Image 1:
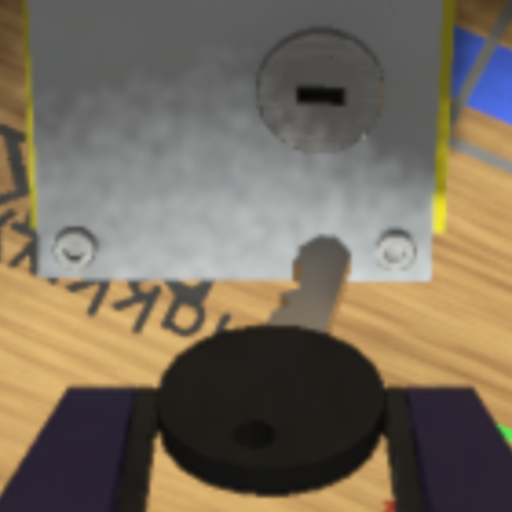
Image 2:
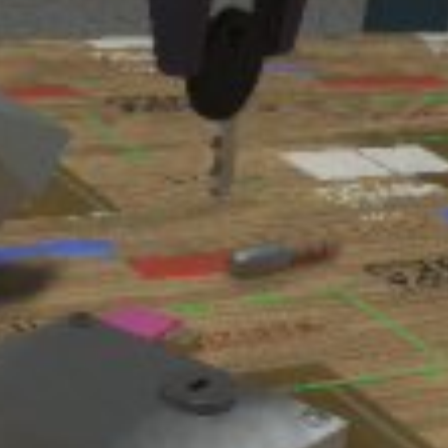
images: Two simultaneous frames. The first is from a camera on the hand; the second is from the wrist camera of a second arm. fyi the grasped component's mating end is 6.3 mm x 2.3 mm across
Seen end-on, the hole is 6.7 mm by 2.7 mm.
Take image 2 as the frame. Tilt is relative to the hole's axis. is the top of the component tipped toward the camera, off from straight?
yes
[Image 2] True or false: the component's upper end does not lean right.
true
